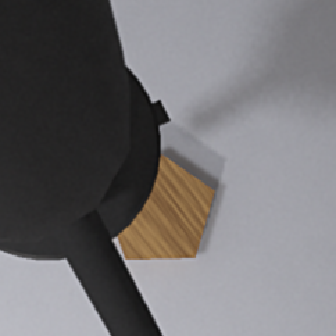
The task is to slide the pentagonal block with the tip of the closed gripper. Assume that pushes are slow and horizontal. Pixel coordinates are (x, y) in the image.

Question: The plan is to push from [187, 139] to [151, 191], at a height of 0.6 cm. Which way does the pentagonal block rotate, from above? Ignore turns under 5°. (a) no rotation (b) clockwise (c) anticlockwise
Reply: c
